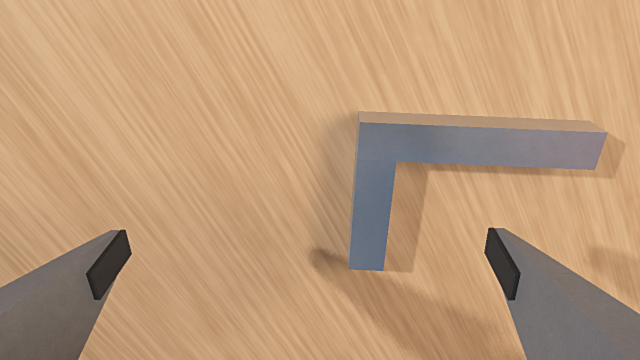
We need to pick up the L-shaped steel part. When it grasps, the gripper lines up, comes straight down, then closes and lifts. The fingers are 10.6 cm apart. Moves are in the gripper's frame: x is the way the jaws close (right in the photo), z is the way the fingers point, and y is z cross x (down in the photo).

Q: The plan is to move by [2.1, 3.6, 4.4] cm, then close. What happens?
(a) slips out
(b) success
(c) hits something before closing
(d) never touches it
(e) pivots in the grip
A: b
